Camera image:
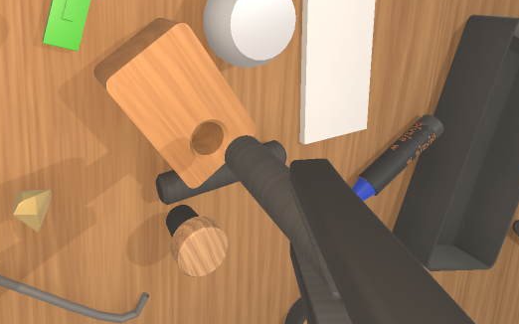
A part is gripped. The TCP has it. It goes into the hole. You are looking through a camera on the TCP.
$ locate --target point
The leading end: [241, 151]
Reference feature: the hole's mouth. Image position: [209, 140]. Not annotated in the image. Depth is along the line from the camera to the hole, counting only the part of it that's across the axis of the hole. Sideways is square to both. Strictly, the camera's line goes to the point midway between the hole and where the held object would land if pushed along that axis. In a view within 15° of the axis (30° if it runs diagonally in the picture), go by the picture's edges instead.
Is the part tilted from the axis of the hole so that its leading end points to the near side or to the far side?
Far side

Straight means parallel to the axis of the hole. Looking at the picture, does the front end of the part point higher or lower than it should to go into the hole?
higher

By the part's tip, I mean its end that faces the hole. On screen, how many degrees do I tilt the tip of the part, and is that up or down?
5°, down

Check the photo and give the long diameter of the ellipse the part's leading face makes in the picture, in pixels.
30

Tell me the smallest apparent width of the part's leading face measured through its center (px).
24

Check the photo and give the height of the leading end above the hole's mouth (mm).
27.1

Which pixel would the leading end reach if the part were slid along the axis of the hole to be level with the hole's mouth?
[212, 130]

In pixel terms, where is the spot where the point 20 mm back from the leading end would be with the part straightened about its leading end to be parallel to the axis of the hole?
[268, 172]

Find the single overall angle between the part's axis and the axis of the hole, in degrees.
6

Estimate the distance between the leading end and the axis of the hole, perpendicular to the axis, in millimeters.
4.9
